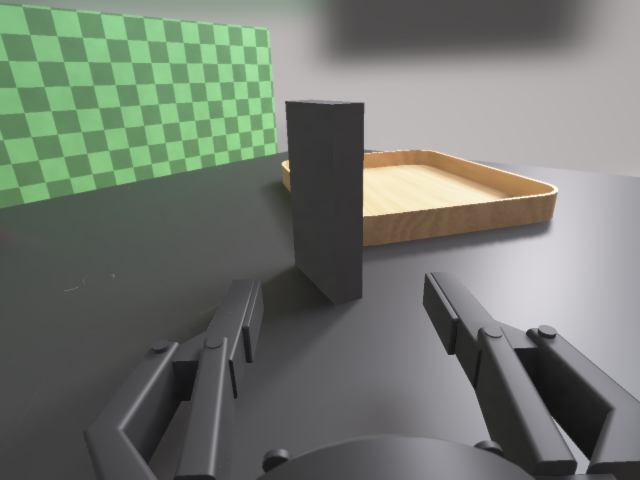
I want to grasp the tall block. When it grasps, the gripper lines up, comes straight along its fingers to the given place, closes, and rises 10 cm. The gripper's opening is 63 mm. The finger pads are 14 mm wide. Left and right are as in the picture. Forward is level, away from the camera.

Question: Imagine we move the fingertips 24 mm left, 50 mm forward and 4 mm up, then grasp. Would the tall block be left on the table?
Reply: Yes.

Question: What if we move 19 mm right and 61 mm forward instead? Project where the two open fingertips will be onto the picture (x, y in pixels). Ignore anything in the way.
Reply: (313, 236) and (430, 231)

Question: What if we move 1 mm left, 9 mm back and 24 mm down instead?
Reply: (261, 359) and (421, 353)

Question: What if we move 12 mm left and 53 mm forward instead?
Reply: (253, 243) and (375, 239)
